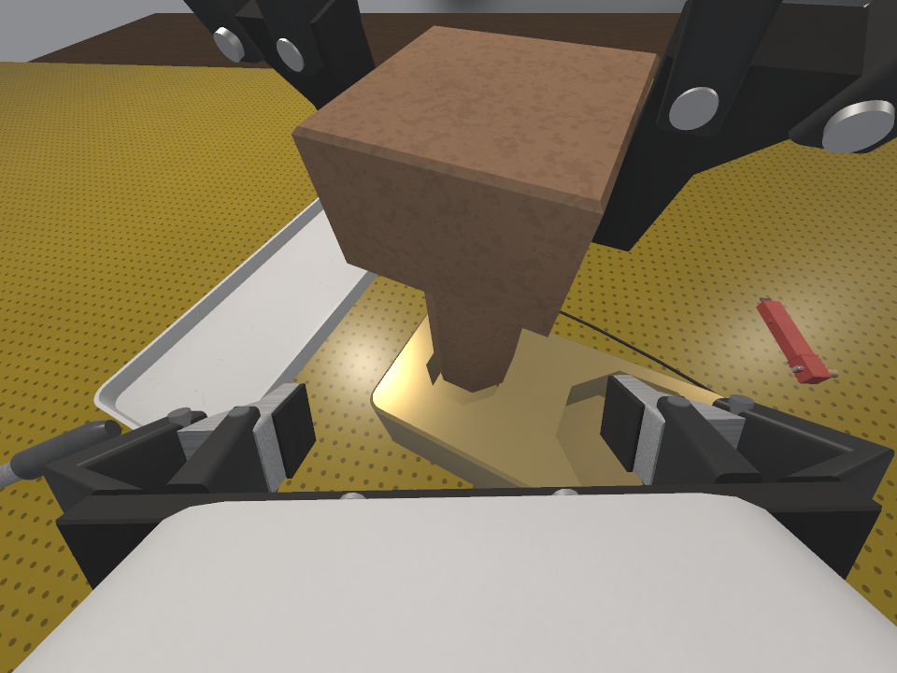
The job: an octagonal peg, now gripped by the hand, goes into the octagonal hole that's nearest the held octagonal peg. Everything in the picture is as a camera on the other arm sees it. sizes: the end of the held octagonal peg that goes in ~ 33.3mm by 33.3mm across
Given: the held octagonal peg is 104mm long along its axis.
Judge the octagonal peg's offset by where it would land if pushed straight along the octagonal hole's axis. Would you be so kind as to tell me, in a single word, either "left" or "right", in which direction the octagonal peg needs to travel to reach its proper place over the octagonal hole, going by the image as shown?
left
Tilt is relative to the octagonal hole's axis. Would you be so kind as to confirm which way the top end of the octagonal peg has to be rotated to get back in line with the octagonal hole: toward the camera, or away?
Away
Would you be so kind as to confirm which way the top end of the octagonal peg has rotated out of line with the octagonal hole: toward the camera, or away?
Toward
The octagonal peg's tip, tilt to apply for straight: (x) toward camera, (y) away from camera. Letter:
x
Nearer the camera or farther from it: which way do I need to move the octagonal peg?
Nearer the camera.
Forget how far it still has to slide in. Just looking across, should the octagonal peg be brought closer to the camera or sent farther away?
closer
